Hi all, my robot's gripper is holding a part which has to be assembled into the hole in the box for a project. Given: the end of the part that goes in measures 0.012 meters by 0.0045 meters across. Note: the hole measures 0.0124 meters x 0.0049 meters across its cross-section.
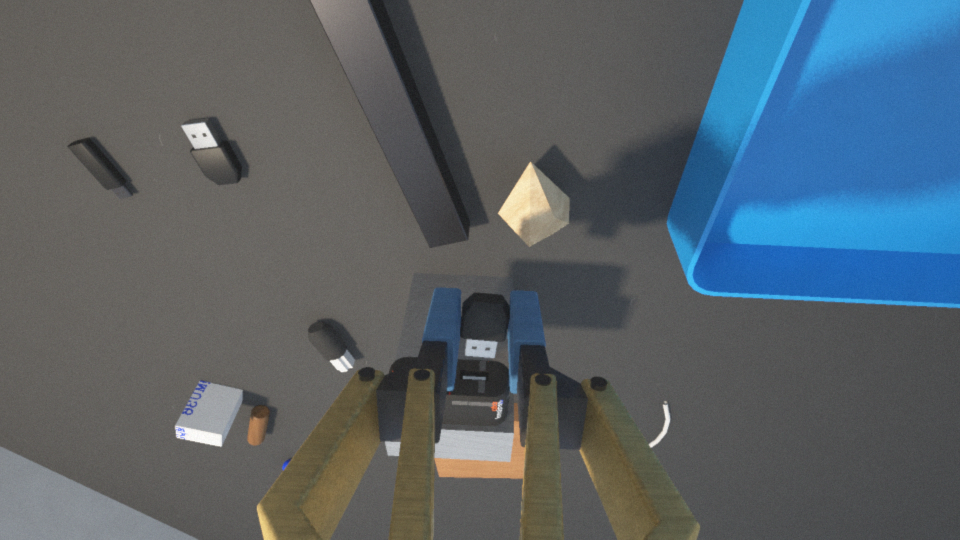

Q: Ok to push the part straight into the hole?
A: Not yet. Tilt the part's rear end 4° left, pivoting on its tip. Shift the part 2.1 mm left and 1.1 mm to the far side. Then guide it straight in.
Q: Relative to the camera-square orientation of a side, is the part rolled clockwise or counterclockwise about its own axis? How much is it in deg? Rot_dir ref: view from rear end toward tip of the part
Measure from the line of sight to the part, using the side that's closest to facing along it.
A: 5° counterclockwise
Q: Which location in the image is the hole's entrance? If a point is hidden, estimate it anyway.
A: (474, 375)
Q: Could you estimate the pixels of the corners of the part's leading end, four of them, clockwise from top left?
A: (465, 346), (494, 349), (494, 358), (464, 355)
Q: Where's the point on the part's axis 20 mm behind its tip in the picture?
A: (484, 320)
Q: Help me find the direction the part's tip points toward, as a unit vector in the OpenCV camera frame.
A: [-0.09, 0.72, 0.68]
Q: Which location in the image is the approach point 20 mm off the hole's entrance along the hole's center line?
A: (474, 345)
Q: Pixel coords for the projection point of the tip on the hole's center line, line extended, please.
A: (474, 350)
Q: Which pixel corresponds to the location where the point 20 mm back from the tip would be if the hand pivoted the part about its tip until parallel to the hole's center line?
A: (480, 319)
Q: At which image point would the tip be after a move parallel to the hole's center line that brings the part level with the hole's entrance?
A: (479, 377)
